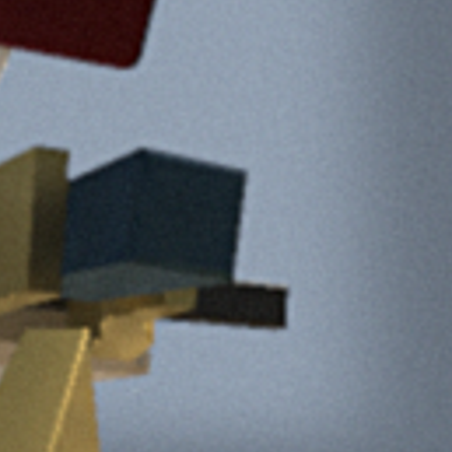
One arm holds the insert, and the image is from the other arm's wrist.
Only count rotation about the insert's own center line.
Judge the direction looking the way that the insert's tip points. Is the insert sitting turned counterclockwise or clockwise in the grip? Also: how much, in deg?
4° counterclockwise

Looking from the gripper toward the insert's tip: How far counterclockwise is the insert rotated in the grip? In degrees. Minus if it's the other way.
4
